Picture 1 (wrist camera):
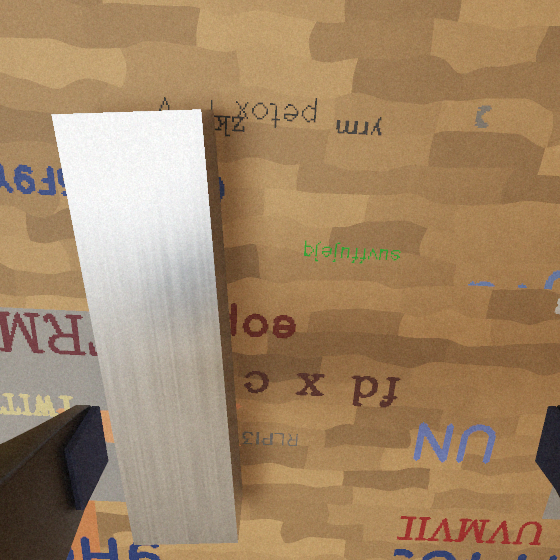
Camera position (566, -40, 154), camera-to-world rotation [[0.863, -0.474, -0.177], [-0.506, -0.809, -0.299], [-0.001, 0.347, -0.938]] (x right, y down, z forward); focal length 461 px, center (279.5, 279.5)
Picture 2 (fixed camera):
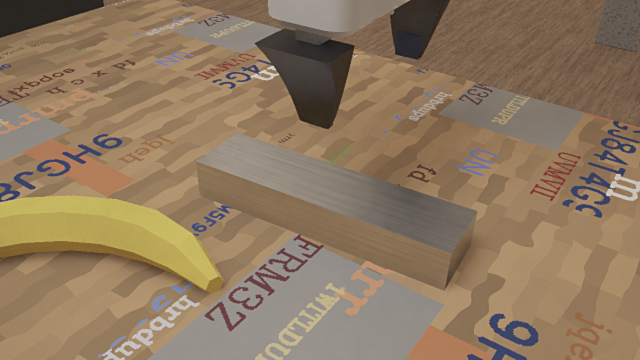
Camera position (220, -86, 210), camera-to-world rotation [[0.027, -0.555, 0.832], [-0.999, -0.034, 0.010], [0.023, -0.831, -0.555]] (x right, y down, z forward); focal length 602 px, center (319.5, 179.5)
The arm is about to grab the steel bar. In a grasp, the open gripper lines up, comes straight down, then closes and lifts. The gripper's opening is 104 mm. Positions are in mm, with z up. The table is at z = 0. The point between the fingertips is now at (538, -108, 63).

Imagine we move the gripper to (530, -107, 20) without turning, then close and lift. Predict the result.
A finger hits the steel bar on the way in.

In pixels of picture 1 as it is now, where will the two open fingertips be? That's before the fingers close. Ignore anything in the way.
(131, 353) and (447, 353)

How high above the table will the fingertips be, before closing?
20 mm
